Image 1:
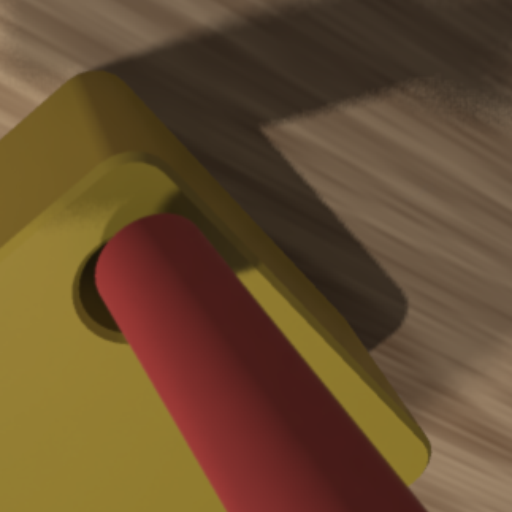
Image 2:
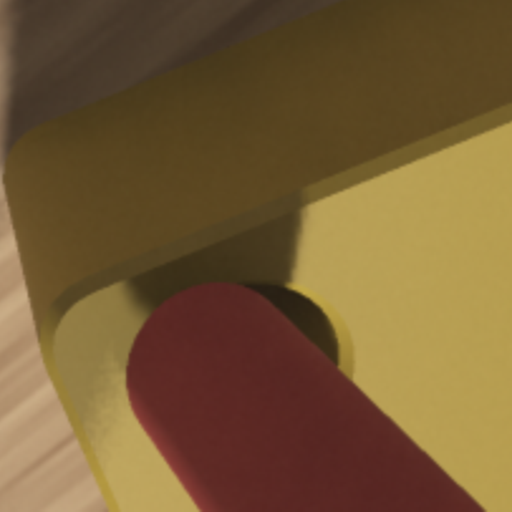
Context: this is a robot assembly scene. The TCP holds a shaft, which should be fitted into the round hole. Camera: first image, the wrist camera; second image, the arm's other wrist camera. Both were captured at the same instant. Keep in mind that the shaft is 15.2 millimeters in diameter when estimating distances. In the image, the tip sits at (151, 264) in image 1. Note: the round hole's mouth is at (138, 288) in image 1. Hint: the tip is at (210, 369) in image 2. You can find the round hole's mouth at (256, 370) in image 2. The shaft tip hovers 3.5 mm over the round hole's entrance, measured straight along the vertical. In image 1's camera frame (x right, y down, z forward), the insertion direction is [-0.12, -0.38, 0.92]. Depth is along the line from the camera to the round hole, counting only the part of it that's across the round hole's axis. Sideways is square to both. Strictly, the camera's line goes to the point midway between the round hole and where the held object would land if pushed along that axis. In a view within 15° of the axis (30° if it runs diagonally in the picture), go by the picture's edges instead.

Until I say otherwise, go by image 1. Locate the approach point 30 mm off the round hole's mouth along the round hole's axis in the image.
(194, 440)

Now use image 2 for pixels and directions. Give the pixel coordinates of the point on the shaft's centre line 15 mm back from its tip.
(281, 452)

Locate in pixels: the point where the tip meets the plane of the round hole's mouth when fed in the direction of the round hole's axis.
(201, 346)

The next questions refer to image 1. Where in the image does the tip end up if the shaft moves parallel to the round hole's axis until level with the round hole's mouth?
(145, 251)

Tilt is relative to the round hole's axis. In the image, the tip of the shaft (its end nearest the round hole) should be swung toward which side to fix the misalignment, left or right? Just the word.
right

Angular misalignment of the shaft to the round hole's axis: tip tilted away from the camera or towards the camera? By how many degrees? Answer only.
8° towards

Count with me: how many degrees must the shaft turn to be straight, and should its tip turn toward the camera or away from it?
8 degrees, away from the camera.

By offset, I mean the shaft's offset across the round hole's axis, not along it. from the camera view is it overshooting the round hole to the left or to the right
to the right

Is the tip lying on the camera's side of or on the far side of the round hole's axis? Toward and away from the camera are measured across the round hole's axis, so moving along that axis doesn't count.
Camera's side

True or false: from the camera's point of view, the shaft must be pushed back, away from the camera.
True

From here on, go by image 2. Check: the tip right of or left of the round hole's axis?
Left

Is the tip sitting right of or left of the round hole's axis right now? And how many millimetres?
3.5 mm left

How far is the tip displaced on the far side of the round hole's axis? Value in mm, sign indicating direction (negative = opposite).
-4.4

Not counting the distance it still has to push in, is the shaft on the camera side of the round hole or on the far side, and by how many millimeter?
On the camera side, 4.4 mm.
